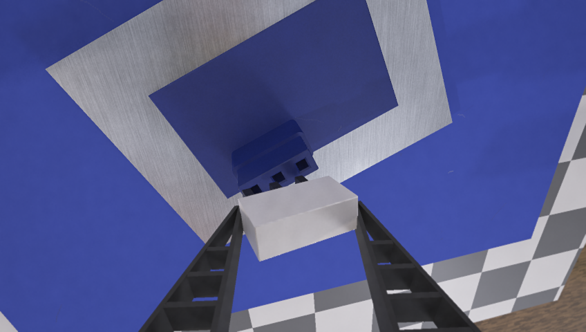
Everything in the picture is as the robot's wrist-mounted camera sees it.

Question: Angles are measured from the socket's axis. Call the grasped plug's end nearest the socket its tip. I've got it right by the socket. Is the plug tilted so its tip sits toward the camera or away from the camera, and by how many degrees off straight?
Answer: Tip away from the camera, 3.5°
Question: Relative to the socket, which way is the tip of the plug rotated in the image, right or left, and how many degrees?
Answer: Left, 12.8 degrees
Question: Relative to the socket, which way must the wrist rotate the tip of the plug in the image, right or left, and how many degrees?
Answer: Right, 12.8 degrees
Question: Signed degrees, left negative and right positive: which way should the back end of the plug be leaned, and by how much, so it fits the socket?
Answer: -12.8°
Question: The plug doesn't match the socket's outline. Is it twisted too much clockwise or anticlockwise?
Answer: clockwise
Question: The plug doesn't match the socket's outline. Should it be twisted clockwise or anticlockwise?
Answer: anticlockwise
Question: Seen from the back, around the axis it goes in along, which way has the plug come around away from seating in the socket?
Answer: Clockwise
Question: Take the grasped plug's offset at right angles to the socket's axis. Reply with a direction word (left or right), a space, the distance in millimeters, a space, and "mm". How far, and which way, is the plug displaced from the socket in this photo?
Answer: left 3.3 mm
